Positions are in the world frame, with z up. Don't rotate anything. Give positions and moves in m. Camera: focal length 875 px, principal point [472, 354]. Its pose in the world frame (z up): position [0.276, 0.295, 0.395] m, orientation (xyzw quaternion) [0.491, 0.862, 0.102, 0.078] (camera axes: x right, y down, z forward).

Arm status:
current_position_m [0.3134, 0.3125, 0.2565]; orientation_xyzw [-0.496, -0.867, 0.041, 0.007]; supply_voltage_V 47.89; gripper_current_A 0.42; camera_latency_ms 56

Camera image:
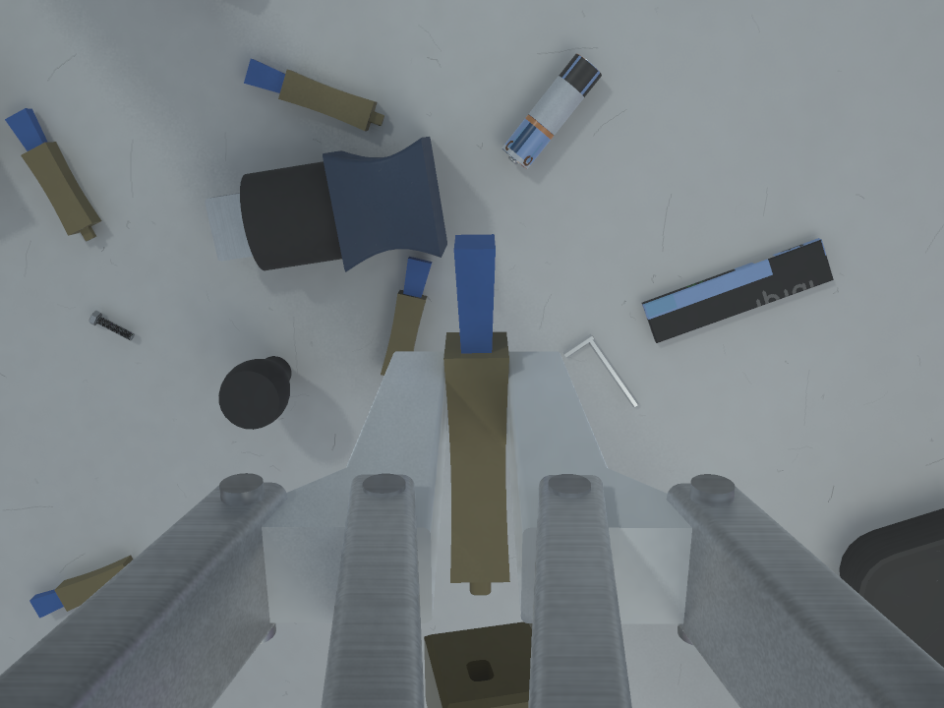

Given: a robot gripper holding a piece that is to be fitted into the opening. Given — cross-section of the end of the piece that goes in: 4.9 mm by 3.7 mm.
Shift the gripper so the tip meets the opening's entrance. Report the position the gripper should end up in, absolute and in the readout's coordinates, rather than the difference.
[0.3283, 0.3212, 0.2553]
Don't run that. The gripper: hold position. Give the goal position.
[0.3134, 0.3125, 0.2565]
